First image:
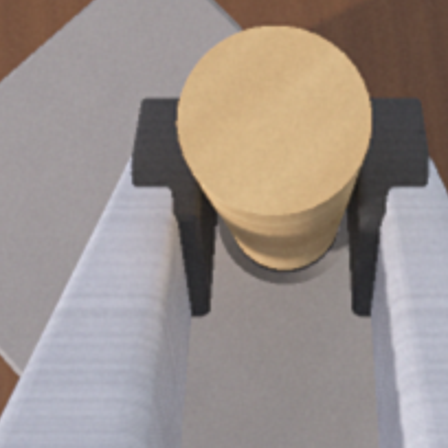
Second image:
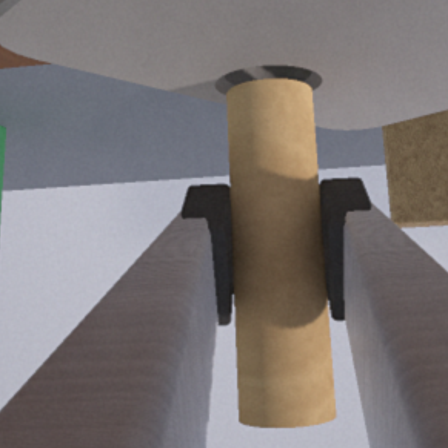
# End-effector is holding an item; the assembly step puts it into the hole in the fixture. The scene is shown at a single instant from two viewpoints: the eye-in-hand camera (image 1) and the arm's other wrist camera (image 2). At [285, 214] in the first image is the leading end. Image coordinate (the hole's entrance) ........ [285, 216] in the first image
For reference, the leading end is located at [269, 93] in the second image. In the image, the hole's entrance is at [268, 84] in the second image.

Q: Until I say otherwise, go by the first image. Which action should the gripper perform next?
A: It's lined up and straight, so slide it straight in.
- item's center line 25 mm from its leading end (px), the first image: [281, 185]
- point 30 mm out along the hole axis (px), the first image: [283, 179]
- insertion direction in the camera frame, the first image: [0.00, 0.15, 0.99]
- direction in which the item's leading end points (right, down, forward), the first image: [0.01, 0.15, 0.99]
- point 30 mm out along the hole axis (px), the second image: [276, 242]
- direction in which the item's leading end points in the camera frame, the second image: [-0.05, -0.97, 0.25]
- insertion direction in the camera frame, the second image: [-0.04, -0.97, 0.25]
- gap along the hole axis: 1.8 mm
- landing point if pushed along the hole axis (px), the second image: [268, 84]
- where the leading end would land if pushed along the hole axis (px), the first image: [285, 216]
